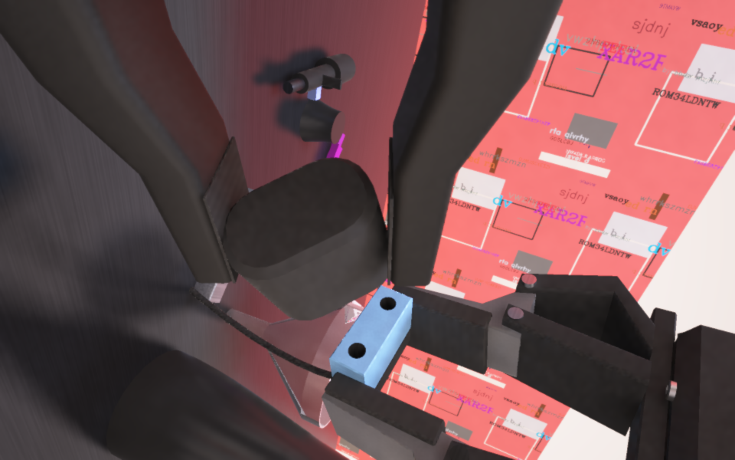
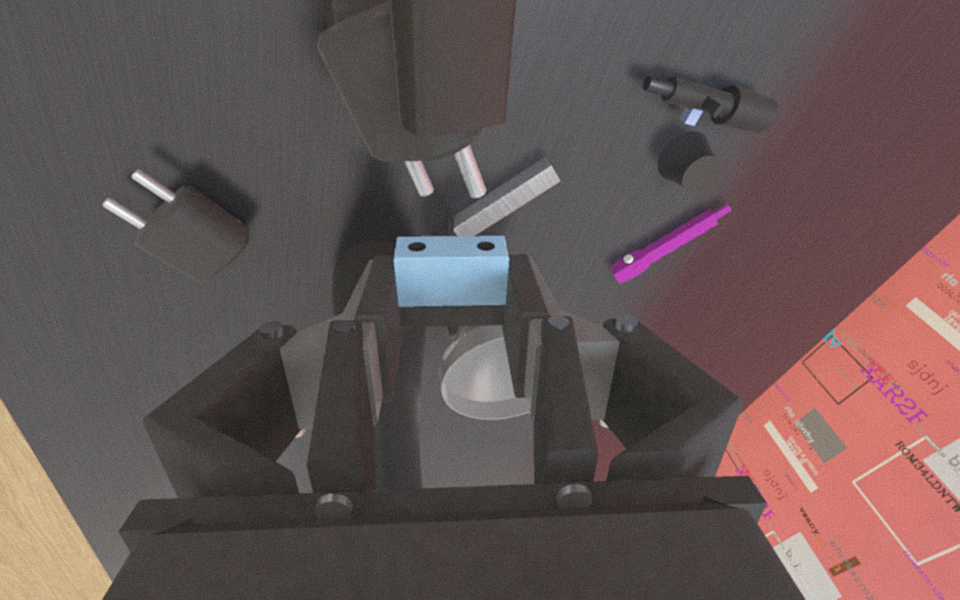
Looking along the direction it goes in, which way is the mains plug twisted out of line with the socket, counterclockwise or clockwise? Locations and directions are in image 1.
It's twisted 37° clockwise out of line.
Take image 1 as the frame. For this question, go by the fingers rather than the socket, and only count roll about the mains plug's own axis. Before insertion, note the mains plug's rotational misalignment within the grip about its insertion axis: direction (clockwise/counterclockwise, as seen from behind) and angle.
Counterclockwise, 26°
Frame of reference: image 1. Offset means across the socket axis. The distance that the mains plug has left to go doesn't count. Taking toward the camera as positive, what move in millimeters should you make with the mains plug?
5.3 mm
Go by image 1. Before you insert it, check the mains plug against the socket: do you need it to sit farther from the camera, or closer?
Closer
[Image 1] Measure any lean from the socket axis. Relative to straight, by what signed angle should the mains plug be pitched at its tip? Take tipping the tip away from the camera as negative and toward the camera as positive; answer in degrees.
+18°
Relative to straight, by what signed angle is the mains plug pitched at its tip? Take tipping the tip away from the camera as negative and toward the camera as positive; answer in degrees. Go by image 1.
-18°
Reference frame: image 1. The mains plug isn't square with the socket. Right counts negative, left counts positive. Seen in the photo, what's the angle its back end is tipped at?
10°
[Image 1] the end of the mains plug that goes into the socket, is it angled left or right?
right
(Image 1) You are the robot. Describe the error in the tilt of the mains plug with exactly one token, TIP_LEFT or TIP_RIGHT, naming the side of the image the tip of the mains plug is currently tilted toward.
TIP_RIGHT
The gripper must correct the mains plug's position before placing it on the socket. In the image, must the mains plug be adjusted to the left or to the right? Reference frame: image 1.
To the right
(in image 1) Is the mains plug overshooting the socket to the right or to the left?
left
